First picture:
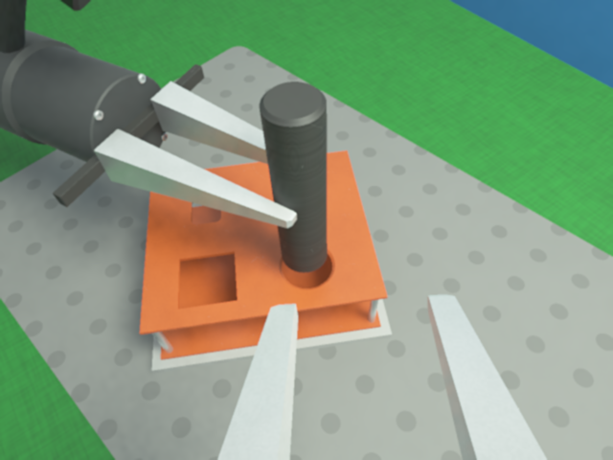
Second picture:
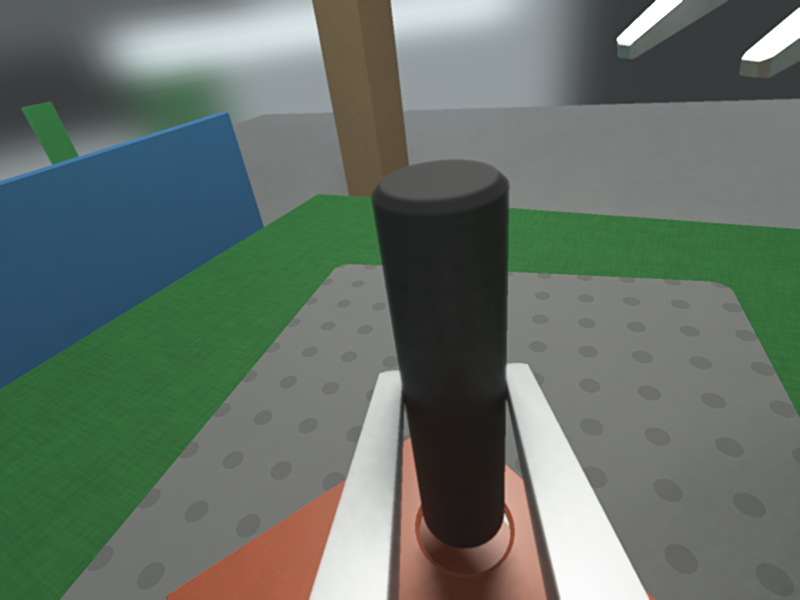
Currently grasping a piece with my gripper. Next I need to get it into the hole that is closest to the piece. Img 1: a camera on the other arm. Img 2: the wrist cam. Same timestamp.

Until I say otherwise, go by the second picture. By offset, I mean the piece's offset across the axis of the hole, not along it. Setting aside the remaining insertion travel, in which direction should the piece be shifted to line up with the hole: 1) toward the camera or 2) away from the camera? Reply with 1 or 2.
2
